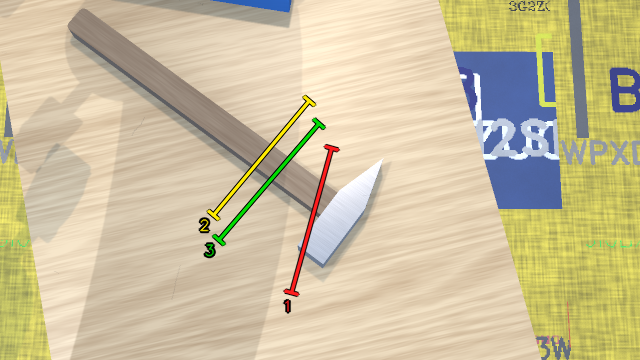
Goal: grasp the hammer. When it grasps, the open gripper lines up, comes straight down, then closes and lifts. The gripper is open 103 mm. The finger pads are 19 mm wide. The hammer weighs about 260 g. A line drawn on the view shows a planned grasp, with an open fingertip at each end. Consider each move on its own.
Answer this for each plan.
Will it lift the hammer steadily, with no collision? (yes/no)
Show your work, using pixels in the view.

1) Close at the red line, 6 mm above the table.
Open fingertips: (291, 292) and (331, 148)
Way in: clear.
The fingers overlap it by 15 mm from their tips.
Width at the pads: 55 mm
Once gripped, the pads press on it about 10° from head-on.
Weight: about 260 g
Center of mass: (317, 201), 11 mm horizontally from the middle of where it's gripped
The pads can hold that.
Answer: yes

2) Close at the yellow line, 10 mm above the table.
Open fingertips: (213, 215) and (309, 100)
Way in: clear.
The fingers overlap it by 6 mm from their tips.
Width at the pads: 19 mm
Once gripped, the pads press on it head-on.
Weight: about 260 g
Center of mass: (317, 201), 49 mm horizontally from the middle of where it's gripped
The pads can hold that.
Answer: yes
